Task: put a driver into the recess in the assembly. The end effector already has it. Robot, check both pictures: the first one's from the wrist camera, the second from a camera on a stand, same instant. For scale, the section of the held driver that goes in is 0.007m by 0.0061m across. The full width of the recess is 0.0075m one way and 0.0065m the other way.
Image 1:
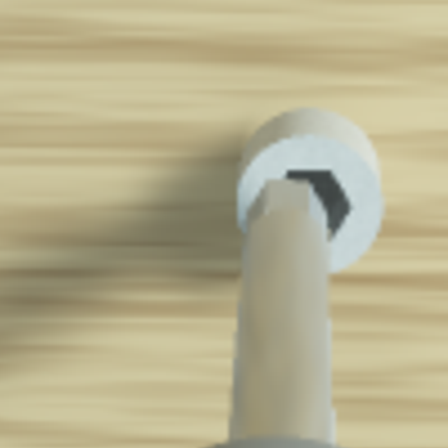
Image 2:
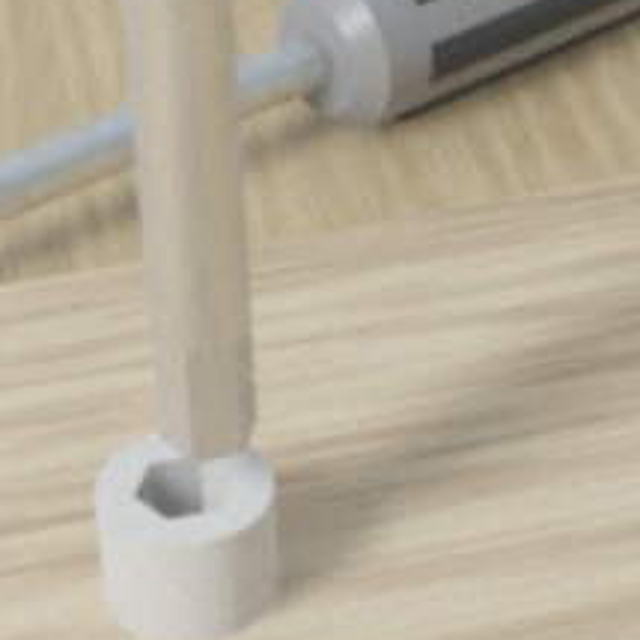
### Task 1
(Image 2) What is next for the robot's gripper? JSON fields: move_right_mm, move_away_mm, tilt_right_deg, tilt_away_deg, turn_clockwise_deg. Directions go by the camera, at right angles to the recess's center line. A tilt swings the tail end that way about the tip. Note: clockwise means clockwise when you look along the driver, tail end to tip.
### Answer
{"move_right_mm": -2.1, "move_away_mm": 0.5, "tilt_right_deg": 0, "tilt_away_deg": 0, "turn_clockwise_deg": -1}
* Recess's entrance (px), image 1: [309, 206]
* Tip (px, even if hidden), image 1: [286, 212]
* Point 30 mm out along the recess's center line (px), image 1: [310, 319]
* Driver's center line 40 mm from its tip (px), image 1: [282, 377]
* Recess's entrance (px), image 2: [184, 486]
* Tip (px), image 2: [209, 436]
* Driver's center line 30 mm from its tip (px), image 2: [183, 78]
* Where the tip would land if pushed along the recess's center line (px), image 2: [213, 488]
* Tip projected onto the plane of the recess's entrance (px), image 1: [287, 196]
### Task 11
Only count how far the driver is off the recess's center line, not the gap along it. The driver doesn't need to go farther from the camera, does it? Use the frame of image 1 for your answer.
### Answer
Yes, it does.
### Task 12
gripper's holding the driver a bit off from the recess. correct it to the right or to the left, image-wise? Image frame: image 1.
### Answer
to the right
